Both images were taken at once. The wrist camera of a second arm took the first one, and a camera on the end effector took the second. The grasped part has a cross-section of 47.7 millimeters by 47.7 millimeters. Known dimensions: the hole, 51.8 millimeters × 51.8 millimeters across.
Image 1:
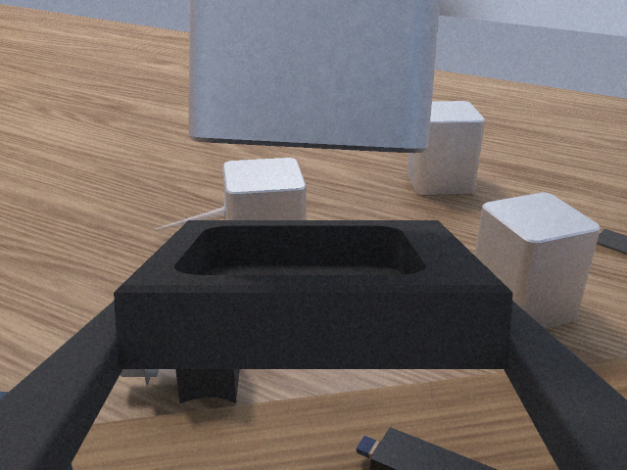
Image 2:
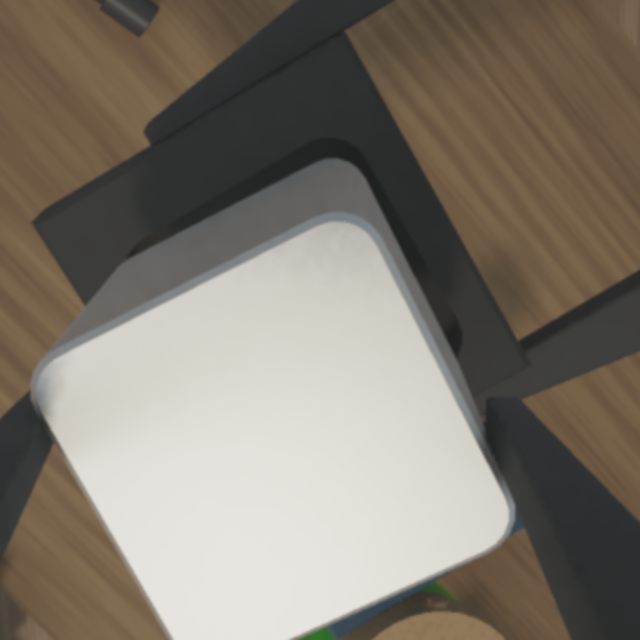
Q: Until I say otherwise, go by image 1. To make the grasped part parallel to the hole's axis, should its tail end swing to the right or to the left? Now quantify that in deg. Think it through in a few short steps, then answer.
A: Leading end at [312, 140]
20 mm back along its center line: [316, 48]
If it were straight, that would be at [312, 48]
The difference has a component of 4.4 px to the right
At about 4.56 px/mm, that's 4.4 / 4.56 = 1.0 mm
Its tail end leans asin(1.0 / 20) = 3° that way, so its leading end points to the left
So: 3° left

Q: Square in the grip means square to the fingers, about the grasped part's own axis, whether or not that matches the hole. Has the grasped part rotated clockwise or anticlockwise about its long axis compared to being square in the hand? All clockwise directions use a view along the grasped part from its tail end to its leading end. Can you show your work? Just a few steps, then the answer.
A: Across its leading end, its midline runs from [211, 135] to [414, 145]
Square in the fingers, that would run from [231, 133] to [406, 148]
So it's rolled about 28° anticlockwise
So: anticlockwise

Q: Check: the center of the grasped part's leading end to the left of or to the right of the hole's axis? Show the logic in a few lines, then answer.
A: Leading end at [312, 140], hole at [301, 246]
Gap along the axis ≈ 24.4 mm
Pushed straight in, it lands at [312, 246]
Its miss has a component of 10.7 px to the right
Scale that way ≈ 4.29 px/mm
Offset = 10.7 / 4.29 = 2.5 mm
So: right

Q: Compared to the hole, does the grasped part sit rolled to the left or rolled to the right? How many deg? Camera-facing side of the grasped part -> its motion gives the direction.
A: 3° left

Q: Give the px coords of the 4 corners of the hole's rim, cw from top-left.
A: [207, 225], [398, 225], [432, 275], [166, 275]

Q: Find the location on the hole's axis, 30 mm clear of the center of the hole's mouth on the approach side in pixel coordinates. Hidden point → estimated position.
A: [301, 115]

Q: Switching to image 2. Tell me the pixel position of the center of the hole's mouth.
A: [293, 307]

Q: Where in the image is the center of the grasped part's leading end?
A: [286, 333]

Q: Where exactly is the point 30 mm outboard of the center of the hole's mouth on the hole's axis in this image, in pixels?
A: [293, 354]

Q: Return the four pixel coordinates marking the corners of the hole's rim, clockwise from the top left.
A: [107, 259], [344, 121], [477, 353], [246, 478]

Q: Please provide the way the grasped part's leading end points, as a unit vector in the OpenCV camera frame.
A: [0.05, -0.23, 0.97]

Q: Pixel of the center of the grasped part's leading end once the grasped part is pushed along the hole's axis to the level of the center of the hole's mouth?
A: [287, 296]

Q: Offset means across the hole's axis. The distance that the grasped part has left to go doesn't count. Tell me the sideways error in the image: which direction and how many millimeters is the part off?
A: Left, 1.3 mm

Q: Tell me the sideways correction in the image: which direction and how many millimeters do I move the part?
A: Right, 1.3 mm

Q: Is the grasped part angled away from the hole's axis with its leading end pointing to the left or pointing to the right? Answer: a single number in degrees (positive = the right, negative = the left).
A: 1
